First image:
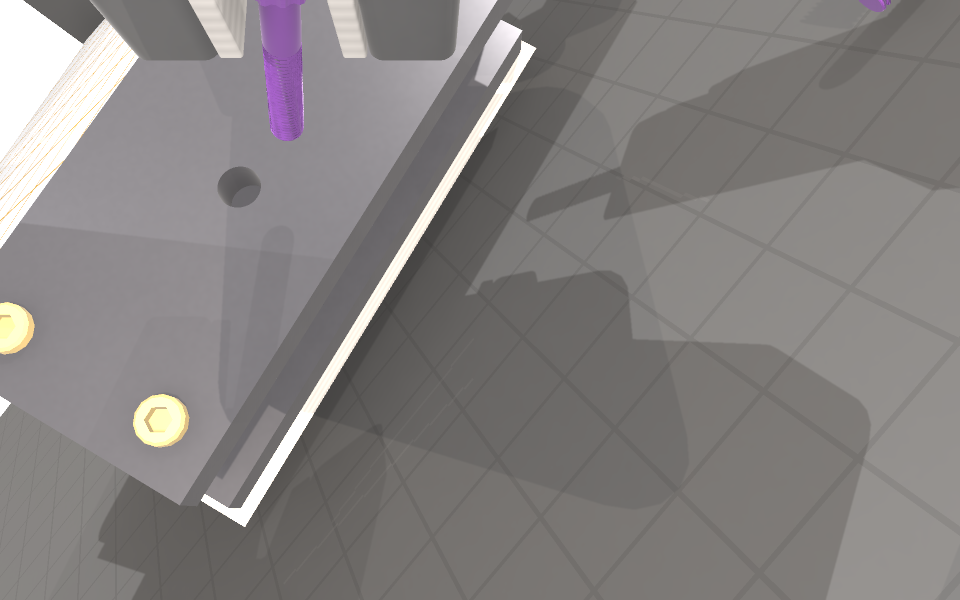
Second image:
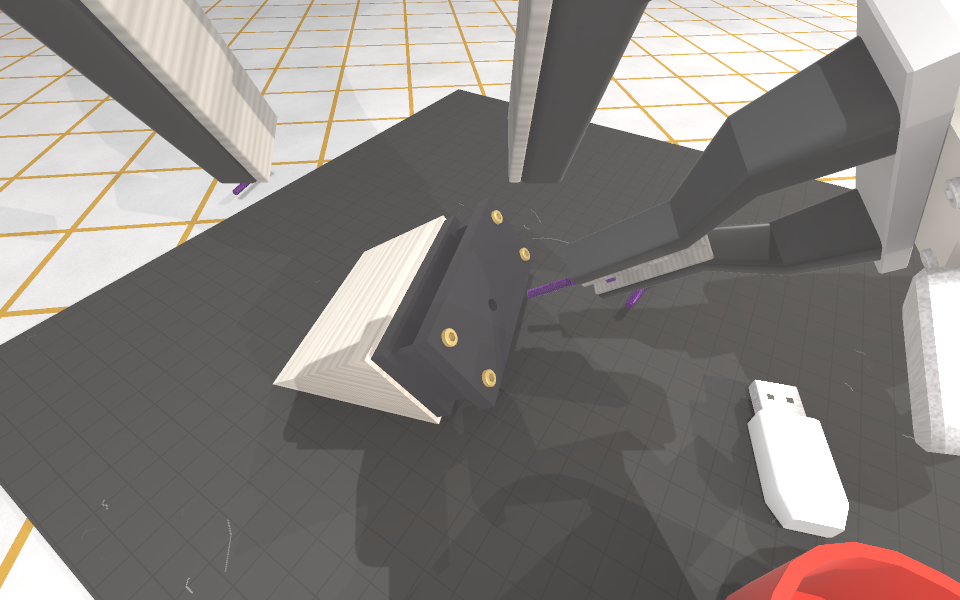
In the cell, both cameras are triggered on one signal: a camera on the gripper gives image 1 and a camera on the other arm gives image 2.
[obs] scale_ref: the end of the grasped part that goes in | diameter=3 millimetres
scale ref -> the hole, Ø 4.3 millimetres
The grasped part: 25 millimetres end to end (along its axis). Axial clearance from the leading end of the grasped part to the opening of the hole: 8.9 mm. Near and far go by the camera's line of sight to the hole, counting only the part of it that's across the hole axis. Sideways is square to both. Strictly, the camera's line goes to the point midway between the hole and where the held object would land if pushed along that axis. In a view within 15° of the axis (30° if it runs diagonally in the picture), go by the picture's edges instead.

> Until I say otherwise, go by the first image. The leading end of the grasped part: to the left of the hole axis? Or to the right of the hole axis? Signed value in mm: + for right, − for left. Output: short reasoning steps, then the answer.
Tip at (287, 126), hole at (239, 186)
Gap along the axis ≈ 8.9 mm
Pushed straight in, it lands at (306, 165)
Its miss has a component of 68.4 px right
Scale that way ≈ 10.3 px/mm
Offset = 68.4 / 10.3 = 6.6 mm
So: 6.6
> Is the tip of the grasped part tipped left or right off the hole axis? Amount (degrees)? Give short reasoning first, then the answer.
Tip at (287, 126)
10 mm back along its center line: (283, 66)
If it were straight, that would be at (260, 72)
The difference has a component of 22.5 px right
At about 12.83 px/mm, that's 22.5 / 12.83 = 1.8 mm
Its back end leans asin(1.8 / 10) = 10° that way, so its tip points left
So: 10° left
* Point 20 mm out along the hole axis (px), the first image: (171, 92)
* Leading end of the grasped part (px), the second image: (528, 294)
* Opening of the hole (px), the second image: (492, 304)
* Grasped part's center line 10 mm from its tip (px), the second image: (559, 284)
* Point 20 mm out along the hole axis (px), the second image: (550, 284)
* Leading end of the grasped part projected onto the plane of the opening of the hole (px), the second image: (504, 302)
